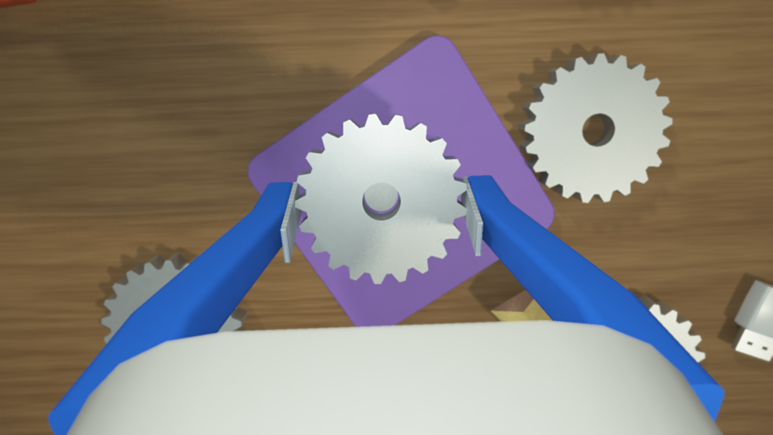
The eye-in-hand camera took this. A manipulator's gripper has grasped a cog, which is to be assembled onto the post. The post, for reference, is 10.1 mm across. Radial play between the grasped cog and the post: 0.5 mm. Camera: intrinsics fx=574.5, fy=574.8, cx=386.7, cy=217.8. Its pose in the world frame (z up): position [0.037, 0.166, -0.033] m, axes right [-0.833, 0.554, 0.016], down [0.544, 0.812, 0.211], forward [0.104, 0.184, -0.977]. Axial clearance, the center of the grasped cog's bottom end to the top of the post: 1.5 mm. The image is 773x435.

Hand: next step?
It's lined up and straight, so guide it straight on.
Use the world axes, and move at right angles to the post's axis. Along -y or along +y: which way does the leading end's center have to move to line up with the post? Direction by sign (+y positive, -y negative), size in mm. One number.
0.0
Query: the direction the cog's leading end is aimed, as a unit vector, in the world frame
[0.00, 0.00, -1.00]
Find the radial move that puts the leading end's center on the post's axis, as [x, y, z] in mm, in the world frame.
[0.0, 0.0, 0.0]
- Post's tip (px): x=381, y=194
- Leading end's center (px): x=381, y=195
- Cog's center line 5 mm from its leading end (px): x=381, y=198
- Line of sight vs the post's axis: 10°
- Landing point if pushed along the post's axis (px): x=381, y=195
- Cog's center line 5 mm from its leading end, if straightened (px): x=381, y=198
